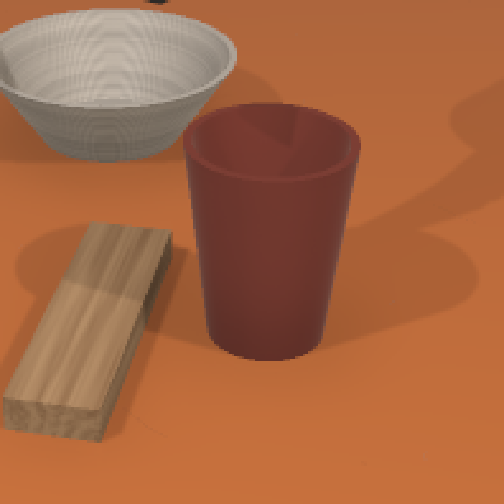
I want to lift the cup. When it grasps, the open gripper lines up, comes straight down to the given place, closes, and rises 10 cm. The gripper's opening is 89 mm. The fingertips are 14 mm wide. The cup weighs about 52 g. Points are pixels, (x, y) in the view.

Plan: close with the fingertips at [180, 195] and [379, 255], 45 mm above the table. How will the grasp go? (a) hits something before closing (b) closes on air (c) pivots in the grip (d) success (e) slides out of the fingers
d
